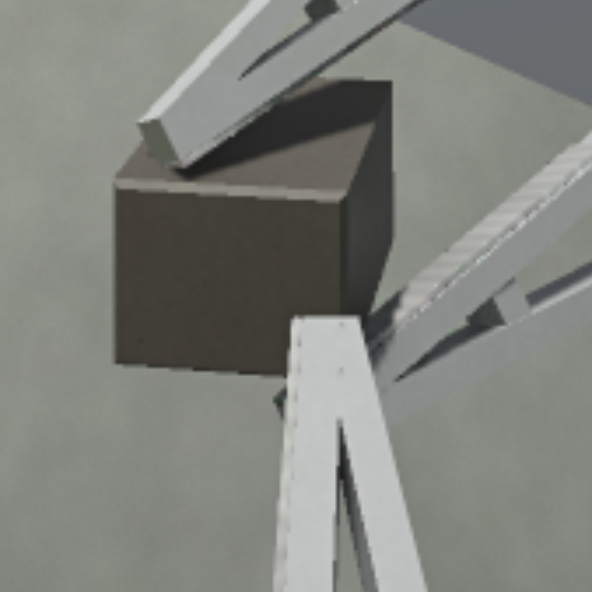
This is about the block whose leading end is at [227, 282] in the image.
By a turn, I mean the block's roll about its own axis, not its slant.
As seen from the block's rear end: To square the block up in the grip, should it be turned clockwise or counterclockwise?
clockwise
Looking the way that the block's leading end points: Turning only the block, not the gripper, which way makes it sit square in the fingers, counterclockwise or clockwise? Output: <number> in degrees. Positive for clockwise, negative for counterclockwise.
30
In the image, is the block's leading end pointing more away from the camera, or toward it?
toward
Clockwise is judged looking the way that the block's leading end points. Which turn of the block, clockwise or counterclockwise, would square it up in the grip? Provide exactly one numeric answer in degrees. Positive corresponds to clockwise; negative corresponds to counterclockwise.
30
